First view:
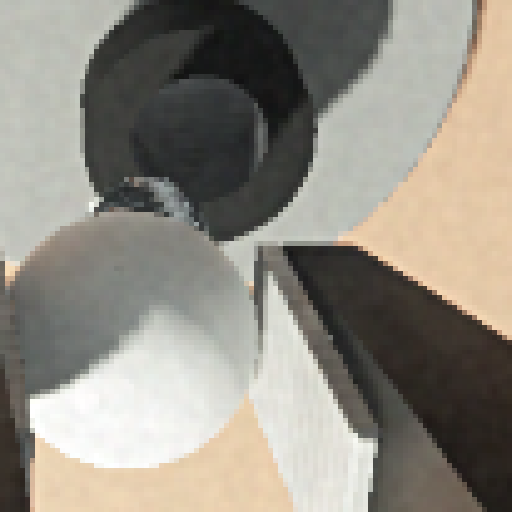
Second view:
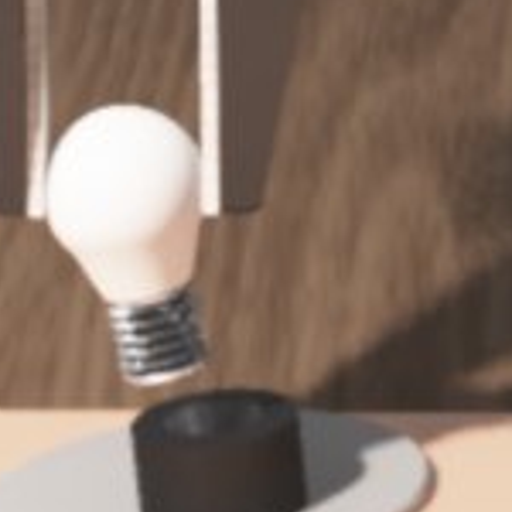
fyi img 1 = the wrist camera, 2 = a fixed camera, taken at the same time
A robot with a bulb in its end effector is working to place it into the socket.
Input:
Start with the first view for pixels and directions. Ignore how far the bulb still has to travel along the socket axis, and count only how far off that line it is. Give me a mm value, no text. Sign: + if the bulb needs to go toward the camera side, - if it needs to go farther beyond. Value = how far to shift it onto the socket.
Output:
5
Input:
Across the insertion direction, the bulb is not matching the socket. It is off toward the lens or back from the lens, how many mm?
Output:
Back from the lens, 5 mm.
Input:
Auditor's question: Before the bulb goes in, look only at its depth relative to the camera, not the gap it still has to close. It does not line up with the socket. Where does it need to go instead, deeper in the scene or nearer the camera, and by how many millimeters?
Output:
Nearer the camera, 5 mm
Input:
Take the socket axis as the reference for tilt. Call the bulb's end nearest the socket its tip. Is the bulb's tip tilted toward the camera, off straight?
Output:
No.
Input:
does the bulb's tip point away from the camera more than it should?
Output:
yes
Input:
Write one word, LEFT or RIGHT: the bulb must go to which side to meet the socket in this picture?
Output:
RIGHT
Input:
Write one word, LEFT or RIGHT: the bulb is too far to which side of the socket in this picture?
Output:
LEFT
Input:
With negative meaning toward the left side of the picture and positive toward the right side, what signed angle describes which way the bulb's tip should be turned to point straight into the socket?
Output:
-6.1°
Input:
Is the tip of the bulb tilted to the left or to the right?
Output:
The tip is tilted to the right.
